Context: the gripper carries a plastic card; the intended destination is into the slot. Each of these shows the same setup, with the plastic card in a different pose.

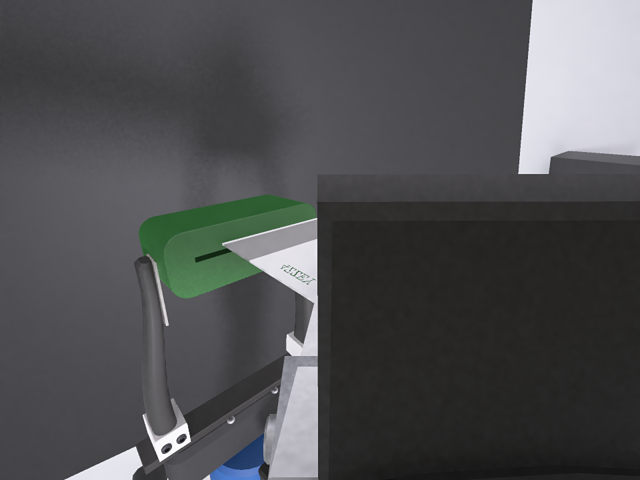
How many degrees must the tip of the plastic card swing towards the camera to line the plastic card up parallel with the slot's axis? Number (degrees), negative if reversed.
1

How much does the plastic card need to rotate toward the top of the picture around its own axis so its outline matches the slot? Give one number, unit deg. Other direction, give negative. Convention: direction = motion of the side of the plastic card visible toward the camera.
0

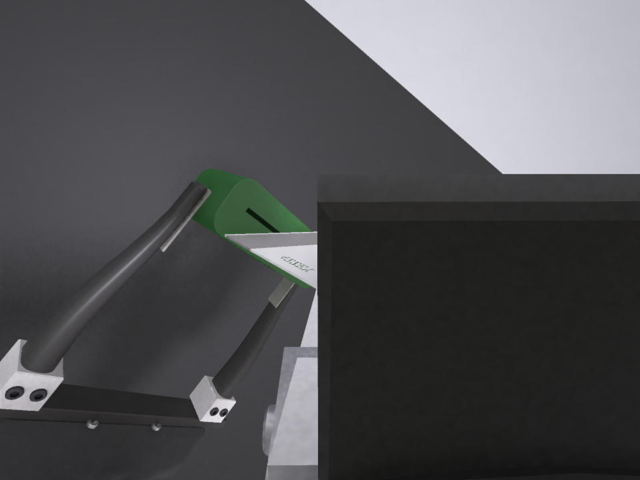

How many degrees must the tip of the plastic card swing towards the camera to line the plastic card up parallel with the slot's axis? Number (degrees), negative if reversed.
6

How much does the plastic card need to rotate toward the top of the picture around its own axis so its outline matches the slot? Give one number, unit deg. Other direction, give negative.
33

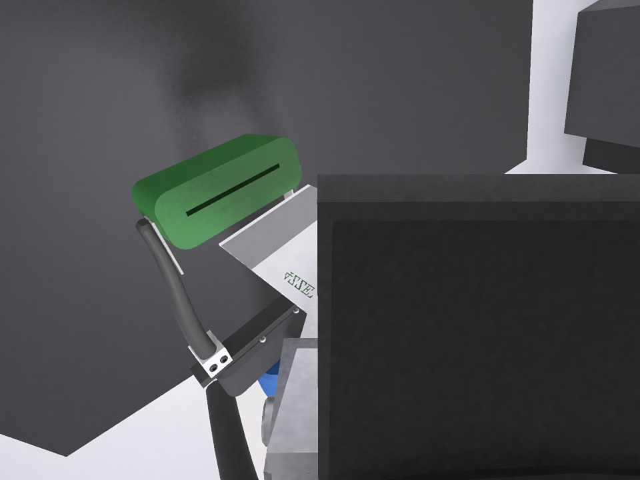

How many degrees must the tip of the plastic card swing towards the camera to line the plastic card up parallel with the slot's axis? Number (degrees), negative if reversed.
-5

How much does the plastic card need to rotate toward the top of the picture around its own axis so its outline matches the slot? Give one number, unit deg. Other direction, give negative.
3

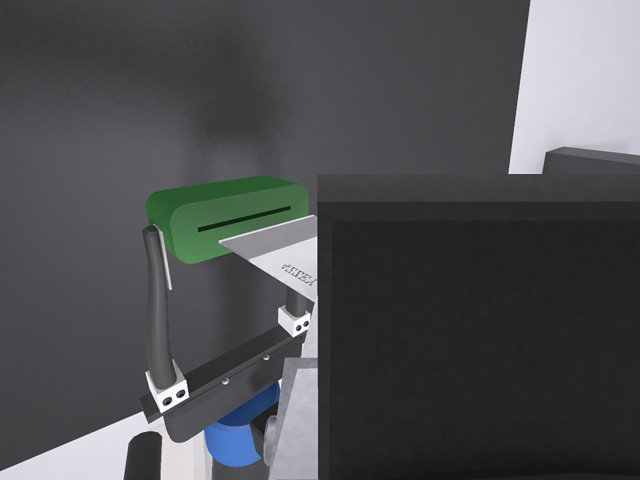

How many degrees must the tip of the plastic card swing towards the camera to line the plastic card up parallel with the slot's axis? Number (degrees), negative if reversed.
0

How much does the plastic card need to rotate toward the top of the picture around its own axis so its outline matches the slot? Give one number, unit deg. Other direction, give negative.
0

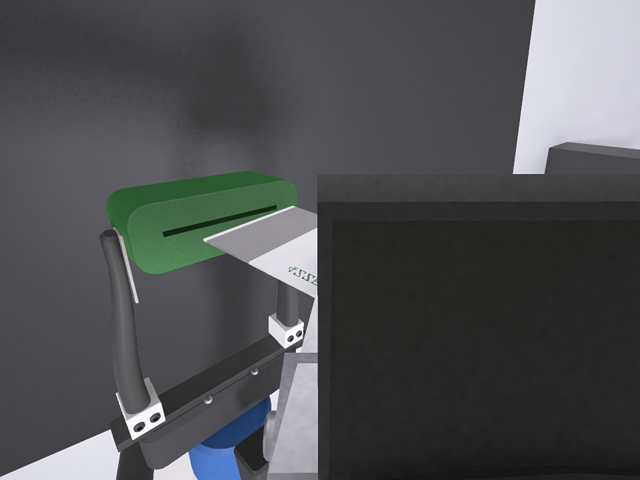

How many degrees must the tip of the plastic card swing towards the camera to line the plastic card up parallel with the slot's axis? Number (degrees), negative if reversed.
-14

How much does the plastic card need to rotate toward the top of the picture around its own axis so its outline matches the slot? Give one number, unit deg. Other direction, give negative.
-1
